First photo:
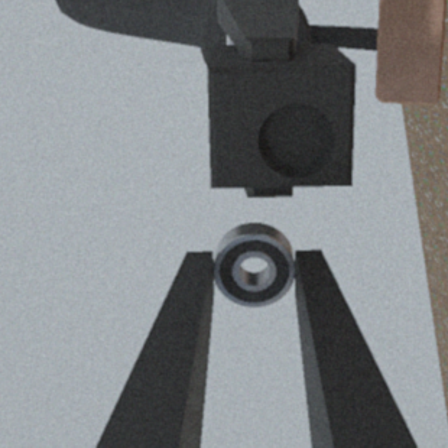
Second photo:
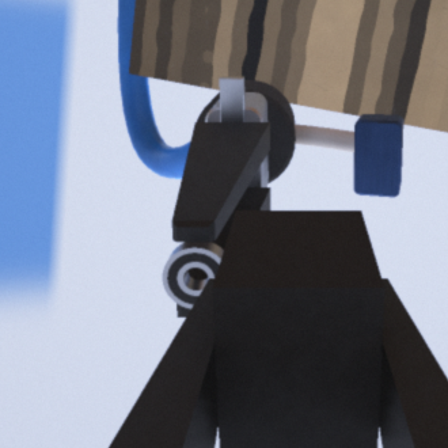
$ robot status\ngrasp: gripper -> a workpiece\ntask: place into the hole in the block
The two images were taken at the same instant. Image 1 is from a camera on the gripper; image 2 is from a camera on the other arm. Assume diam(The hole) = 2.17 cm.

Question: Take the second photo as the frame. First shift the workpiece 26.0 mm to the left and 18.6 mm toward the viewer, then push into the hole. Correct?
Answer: Not yet. That move goes the wrong way. Move the workpiece 26.0 mm to the right and 18.6 mm toward the viewer. Then push it straight in.
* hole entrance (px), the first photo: (296, 141)
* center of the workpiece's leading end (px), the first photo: (254, 258)
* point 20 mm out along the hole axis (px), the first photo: (304, 165)
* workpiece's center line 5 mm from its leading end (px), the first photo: (254, 268)
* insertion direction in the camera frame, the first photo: [-0.03, -0.23, 0.97]
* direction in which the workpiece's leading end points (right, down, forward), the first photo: [-0.02, -0.24, 0.97]
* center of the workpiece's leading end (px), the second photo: (195, 279)
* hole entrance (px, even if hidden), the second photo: (287, 260)
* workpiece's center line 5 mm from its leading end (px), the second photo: (198, 271)
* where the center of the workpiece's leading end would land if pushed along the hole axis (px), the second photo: (188, 298)
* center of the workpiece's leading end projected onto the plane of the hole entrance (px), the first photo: (253, 239)
